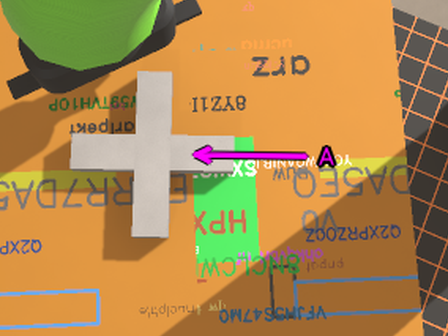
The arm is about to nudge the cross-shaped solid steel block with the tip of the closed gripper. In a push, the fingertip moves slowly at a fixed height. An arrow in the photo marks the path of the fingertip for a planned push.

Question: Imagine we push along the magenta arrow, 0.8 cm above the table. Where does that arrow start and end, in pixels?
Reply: From (305, 156) to (196, 154)

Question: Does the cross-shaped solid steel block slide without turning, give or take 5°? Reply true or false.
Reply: true
